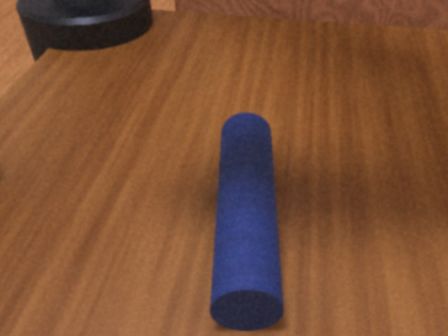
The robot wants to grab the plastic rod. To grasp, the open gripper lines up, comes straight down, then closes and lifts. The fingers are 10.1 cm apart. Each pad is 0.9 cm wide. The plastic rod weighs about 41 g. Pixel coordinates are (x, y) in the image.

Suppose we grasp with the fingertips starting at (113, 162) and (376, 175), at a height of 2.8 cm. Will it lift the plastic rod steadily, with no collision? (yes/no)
no
